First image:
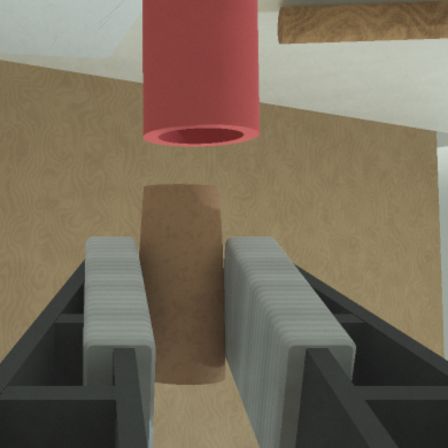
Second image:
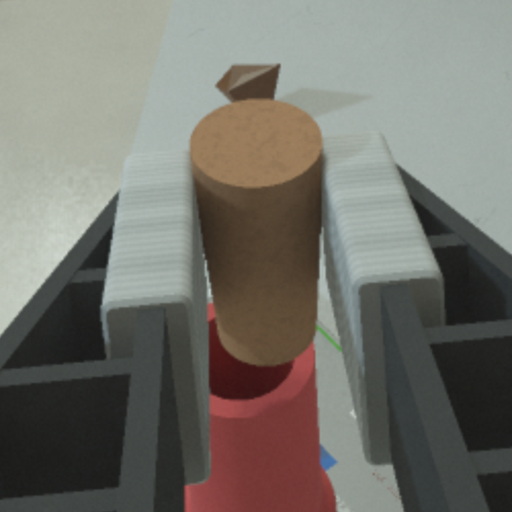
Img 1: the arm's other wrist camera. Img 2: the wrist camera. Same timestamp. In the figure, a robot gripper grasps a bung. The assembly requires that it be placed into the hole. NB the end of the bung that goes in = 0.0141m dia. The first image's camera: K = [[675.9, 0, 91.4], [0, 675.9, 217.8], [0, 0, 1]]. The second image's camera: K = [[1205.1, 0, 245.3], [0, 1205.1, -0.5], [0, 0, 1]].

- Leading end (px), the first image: (181, 187)
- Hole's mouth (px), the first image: (200, 136)
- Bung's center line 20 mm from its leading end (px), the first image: (180, 309)
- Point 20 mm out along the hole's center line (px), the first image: (202, 254)
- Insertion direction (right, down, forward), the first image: [0.00, -1.00, 0.07]
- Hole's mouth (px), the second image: (241, 353)
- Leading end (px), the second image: (267, 325)
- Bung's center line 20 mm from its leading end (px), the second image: (260, 210)
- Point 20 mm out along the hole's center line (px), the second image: (229, 251)
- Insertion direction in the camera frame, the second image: [0.07, 0.80, 0.59]
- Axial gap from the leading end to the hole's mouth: 9 mm
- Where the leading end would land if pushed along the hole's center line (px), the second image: (271, 370)
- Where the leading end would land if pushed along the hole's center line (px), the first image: (181, 132)
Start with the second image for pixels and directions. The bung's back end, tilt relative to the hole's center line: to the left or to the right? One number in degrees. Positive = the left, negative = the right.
-1
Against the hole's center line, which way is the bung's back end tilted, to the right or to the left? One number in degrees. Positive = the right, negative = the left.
+1
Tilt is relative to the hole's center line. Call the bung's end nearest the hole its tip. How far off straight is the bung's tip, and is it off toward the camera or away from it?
2°, toward the camera
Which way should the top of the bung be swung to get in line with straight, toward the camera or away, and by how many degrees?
Toward the camera, 2°
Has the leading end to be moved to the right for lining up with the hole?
No
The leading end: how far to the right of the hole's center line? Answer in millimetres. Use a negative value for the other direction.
+4
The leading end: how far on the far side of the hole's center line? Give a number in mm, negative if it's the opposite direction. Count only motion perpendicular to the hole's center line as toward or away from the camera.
-3
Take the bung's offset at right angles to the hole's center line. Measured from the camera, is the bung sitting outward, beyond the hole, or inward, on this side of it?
Inward
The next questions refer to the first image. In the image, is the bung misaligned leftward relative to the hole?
Yes
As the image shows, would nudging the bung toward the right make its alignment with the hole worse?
No
